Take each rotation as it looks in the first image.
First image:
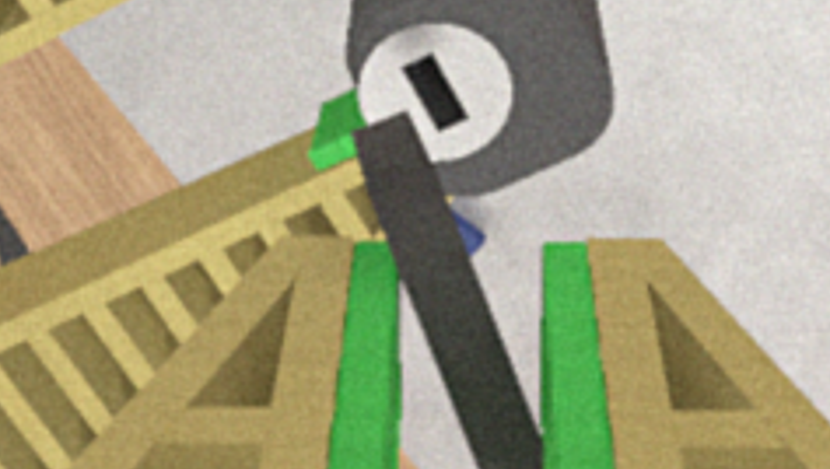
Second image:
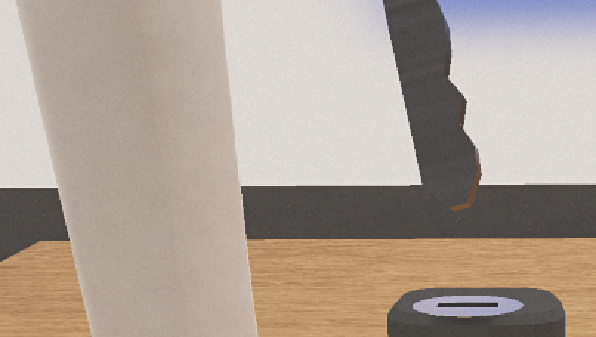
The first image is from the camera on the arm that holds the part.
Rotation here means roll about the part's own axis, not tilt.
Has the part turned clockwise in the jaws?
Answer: No
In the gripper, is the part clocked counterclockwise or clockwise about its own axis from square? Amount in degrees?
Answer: Counterclockwise, 21 deg
